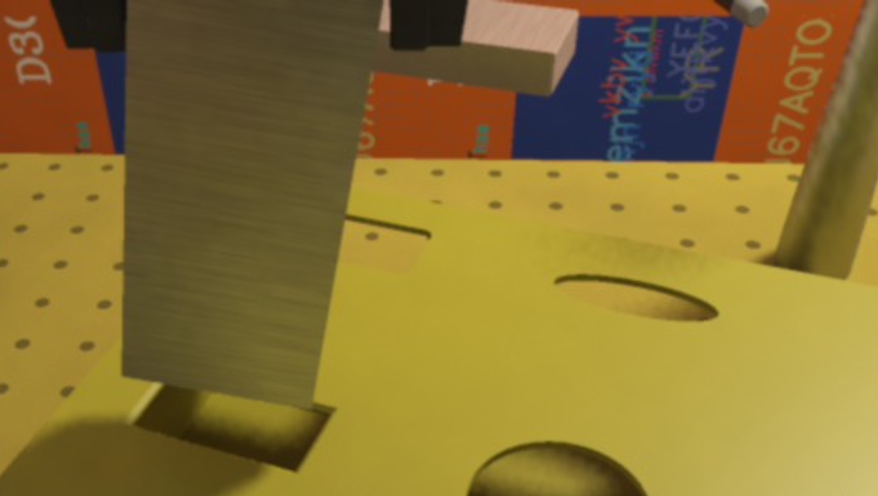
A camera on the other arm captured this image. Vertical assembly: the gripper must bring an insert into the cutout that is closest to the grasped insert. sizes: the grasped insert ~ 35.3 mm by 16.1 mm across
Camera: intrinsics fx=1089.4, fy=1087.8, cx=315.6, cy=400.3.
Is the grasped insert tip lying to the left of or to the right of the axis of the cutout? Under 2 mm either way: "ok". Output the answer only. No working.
ok
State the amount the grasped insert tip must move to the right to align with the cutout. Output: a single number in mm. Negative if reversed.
0
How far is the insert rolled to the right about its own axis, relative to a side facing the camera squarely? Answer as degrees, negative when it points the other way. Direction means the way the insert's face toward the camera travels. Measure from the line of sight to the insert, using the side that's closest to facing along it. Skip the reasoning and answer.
-6
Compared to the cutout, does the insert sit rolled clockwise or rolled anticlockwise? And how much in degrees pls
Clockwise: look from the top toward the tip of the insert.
17° anticlockwise
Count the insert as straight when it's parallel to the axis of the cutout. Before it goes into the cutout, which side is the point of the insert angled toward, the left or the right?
It's angled toward the left.
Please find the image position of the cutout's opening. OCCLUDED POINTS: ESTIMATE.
(229, 415)
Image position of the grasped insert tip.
(223, 368)
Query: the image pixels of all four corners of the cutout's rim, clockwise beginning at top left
(170, 368), (331, 410), (295, 469), (128, 421)
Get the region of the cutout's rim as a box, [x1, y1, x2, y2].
[128, 368, 331, 469]
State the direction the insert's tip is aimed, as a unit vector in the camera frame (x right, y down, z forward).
[-0.13, 0.73, 0.67]
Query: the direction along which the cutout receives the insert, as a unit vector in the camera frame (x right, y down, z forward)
[0.05, 0.73, 0.68]
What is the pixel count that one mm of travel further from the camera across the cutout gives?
3.5
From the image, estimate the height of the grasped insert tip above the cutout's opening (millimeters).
13
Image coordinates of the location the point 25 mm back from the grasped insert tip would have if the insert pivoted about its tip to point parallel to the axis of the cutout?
(207, 260)
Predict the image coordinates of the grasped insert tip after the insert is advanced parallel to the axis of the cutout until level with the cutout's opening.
(230, 416)
